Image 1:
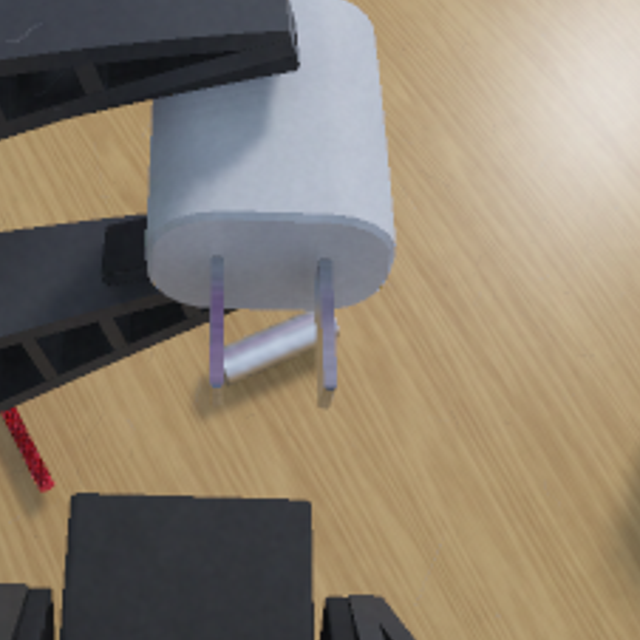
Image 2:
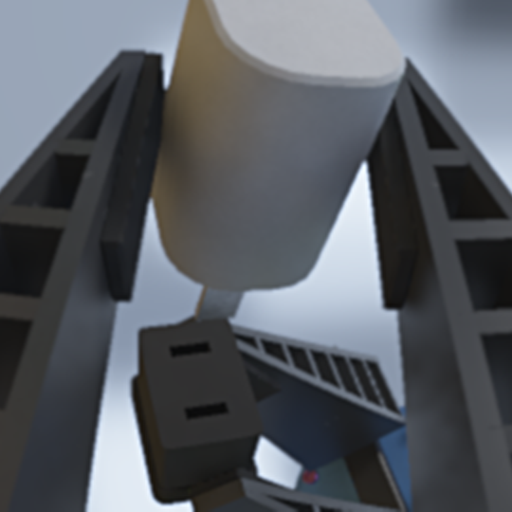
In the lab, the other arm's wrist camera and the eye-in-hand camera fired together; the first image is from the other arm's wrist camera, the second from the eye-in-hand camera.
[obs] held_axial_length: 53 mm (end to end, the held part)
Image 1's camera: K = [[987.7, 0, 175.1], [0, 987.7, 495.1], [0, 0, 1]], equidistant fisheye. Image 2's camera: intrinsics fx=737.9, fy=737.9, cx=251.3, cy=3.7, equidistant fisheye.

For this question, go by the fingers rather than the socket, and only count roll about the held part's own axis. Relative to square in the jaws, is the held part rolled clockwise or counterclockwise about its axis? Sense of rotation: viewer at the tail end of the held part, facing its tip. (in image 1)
counterclockwise

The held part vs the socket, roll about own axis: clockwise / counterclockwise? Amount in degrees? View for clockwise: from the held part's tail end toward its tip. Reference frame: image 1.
1° clockwise

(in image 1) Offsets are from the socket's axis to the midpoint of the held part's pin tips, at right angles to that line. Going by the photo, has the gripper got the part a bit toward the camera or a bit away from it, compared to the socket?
A bit toward the camera, 1.8 mm.

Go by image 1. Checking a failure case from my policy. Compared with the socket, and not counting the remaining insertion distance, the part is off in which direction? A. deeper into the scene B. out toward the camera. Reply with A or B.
B

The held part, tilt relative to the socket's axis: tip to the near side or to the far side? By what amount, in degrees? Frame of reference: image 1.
8° to the far side
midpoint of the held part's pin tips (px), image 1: (271, 398)
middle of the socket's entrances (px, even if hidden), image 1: (190, 527)
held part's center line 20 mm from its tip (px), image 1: (269, 246)
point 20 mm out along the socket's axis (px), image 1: (194, 370)
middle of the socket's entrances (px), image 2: (198, 379)
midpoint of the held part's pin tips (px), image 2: (205, 285)
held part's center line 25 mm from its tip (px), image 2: (242, 176)
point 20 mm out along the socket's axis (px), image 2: (206, 313)
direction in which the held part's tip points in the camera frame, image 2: [-0.25, 0.85, 0.46]
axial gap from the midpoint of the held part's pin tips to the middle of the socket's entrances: 1.52 cm
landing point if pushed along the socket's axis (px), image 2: (199, 336)
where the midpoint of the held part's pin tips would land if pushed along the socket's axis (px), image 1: (273, 522)

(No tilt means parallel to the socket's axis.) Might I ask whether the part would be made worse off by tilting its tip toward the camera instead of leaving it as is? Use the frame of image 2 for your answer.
Yes

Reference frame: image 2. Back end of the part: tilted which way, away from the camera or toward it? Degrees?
Away from the camera, 2°
